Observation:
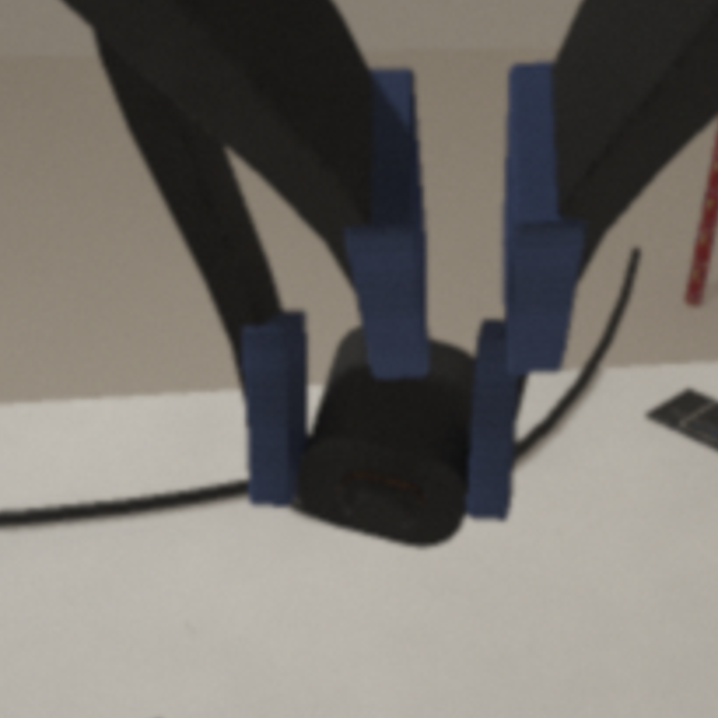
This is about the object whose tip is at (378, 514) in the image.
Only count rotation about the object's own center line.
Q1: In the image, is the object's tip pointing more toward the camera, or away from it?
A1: Toward
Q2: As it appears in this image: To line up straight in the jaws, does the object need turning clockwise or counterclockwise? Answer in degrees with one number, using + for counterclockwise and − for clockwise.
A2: 15
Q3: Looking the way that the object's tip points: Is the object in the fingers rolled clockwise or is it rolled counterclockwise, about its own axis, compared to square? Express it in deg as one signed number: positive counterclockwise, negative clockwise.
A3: 15
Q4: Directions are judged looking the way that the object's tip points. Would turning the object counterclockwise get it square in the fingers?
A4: No
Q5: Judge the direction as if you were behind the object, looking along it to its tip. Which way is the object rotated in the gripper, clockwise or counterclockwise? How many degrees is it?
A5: Counterclockwise, 15 deg
